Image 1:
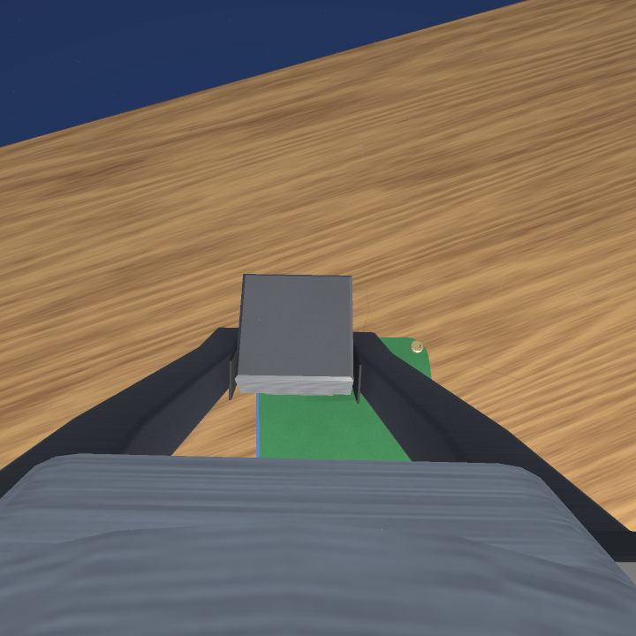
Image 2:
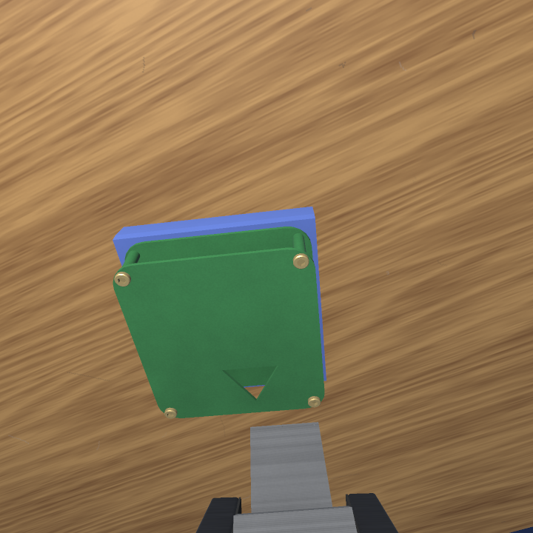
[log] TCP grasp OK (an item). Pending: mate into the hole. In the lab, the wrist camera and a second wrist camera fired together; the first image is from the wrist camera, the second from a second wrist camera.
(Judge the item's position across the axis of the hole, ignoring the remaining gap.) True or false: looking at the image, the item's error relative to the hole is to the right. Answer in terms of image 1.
False
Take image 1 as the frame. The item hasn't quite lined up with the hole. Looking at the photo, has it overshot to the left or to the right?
It has overshot to the left.
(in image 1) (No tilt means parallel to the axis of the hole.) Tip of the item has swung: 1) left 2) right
2
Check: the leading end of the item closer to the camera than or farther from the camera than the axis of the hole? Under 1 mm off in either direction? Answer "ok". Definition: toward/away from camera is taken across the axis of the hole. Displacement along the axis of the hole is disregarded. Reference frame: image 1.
Closer
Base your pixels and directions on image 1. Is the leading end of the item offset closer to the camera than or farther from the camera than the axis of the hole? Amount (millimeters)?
10 mm closer
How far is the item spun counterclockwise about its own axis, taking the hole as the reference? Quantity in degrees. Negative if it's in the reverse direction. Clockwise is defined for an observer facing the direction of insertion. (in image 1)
-4
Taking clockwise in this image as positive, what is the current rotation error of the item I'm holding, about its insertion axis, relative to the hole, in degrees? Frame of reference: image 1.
+4°
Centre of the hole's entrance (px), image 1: (330, 385)
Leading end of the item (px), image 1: (300, 376)
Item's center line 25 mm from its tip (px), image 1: (298, 356)
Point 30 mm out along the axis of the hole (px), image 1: (335, 365)
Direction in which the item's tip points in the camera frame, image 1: [0.00, 0.40, 0.92]
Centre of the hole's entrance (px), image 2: (252, 379)
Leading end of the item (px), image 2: (285, 437)
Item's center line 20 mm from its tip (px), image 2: (289, 485)
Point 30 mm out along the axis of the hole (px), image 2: (250, 433)
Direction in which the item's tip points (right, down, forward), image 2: [-0.04, -0.54, 0.84]
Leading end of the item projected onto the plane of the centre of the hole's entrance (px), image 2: (282, 366)
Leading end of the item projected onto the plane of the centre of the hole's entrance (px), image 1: (298, 400)
